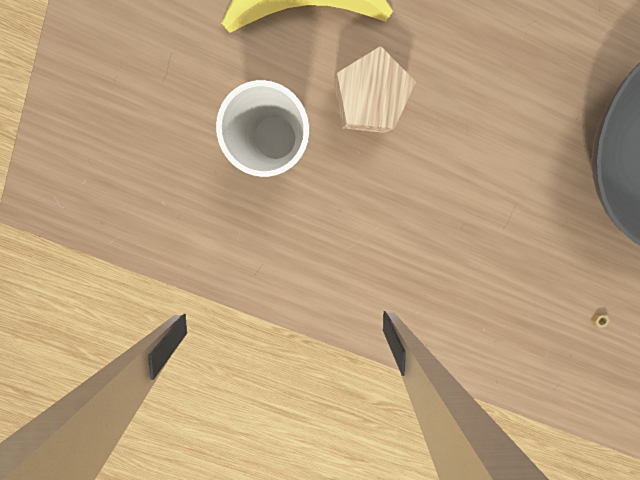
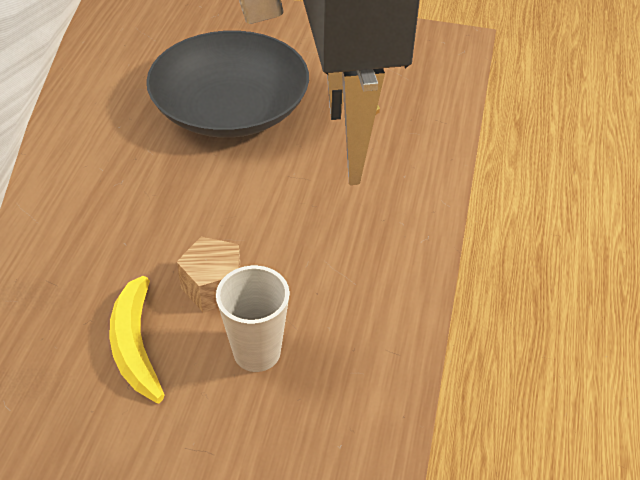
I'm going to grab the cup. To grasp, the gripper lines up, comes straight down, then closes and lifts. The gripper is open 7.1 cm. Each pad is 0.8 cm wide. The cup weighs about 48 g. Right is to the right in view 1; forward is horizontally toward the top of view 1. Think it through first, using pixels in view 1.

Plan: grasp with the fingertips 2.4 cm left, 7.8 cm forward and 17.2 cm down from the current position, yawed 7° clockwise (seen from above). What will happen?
Open fingertips: (222, 128) and (313, 140)
Their height above the table: 4.8 cm
Way in: clear.
The fingers overlap it by 4.0 cm from their tips.
Width at the pads: 5.9 cm
Once gripped, the pads press on it head-on.
Weight: about 48 g
Center of mass: (270, 134), 0.1 cm horizontally from the middle of where it's gripped
The pads can hold that.
Answer: It's held firmly, and lifts cleanly.
